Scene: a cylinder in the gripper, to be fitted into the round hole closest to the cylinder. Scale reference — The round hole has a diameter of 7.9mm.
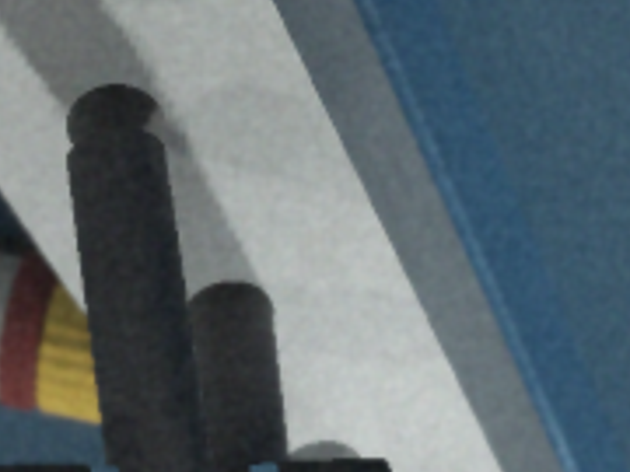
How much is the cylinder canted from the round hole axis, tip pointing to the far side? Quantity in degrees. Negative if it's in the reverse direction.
-21
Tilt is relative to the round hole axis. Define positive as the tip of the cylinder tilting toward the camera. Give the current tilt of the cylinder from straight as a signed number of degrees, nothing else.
21
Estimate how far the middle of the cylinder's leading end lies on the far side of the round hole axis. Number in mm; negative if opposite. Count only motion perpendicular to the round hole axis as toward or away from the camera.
-1.3
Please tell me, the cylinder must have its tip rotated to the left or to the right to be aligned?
To the right.
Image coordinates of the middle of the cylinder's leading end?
(115, 155)
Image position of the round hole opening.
(115, 125)
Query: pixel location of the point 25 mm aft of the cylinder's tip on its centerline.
(158, 456)
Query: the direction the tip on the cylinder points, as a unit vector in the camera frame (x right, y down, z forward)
[-0.13, -0.94, 0.33]
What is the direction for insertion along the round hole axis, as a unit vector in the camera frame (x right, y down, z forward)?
[-0.04, -0.76, 0.65]
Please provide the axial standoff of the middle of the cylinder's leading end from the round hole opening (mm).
5.5 mm
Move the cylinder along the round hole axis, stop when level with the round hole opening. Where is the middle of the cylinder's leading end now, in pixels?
(114, 112)
